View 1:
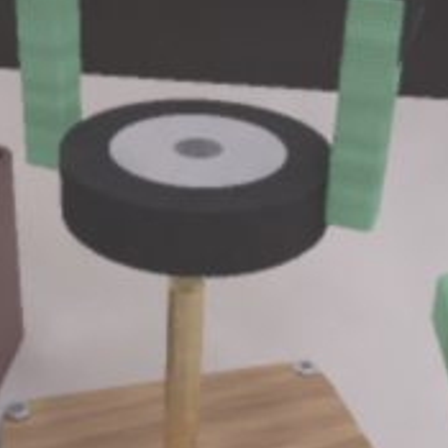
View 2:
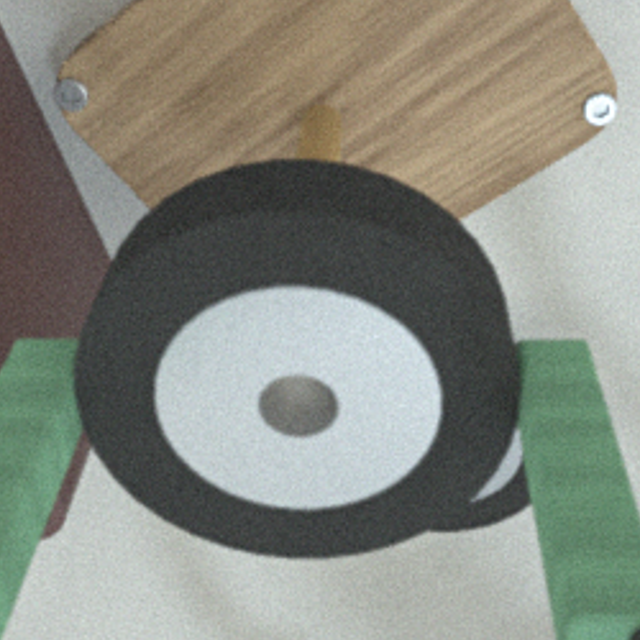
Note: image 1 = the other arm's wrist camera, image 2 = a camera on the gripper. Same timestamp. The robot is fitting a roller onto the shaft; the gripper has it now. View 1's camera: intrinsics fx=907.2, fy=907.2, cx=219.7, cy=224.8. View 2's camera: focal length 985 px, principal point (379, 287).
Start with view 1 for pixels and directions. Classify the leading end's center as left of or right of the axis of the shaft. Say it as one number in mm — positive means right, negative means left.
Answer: 1.4
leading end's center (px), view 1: (195, 209)
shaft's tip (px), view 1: (186, 279)
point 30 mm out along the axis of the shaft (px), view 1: (190, 146)
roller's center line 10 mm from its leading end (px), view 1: (197, 164)
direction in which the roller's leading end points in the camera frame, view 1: [-0.05, 0.88, 0.48]
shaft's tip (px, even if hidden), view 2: (303, 275)
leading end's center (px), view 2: (305, 340)
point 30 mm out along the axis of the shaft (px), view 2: (287, 409)
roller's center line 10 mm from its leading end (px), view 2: (300, 388)
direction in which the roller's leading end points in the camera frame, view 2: [0.00, -0.55, 0.84]
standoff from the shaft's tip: 16.5 mm
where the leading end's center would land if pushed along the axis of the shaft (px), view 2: (312, 273)
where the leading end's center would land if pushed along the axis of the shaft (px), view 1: (193, 280)
